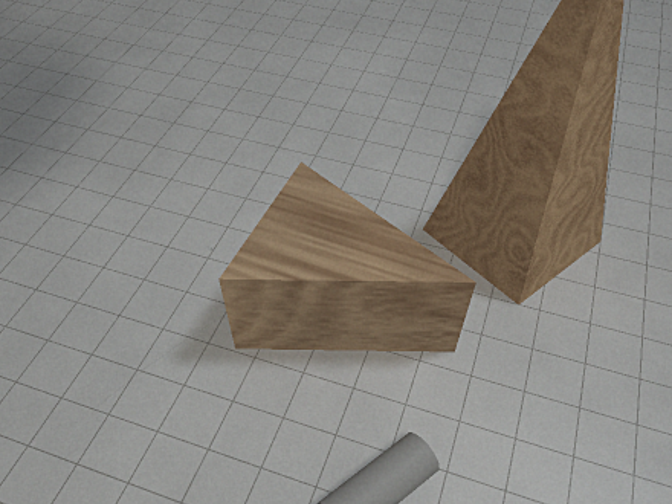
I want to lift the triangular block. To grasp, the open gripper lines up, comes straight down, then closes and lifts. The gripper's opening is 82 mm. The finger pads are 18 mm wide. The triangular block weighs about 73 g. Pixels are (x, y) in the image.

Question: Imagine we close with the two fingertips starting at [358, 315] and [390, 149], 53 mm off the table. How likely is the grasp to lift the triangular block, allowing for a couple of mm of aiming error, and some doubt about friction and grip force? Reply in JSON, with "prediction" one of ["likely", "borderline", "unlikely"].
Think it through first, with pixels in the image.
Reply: Way in: clear.
Between the pads: nothing. They close 9 mm short of it.
Answer: {"prediction": "unlikely"}
